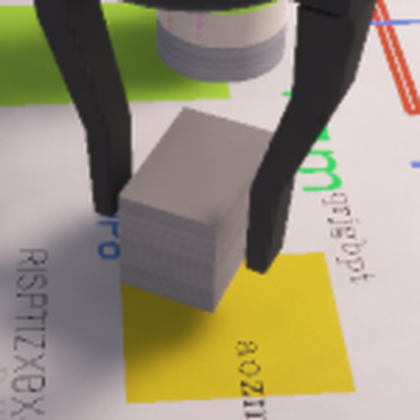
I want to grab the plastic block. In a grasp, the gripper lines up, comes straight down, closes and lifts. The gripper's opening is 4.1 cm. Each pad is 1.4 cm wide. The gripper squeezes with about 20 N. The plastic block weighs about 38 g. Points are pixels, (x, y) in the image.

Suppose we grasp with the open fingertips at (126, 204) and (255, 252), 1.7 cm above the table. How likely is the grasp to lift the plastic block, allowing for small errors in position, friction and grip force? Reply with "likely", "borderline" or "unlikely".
likely
